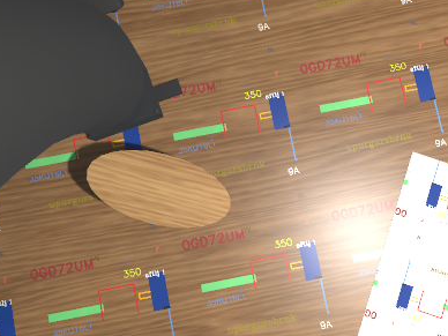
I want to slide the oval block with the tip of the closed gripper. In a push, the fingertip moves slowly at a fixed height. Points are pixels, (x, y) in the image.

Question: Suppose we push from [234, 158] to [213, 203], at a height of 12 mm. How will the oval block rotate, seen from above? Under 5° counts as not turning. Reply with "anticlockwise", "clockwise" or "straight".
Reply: clockwise
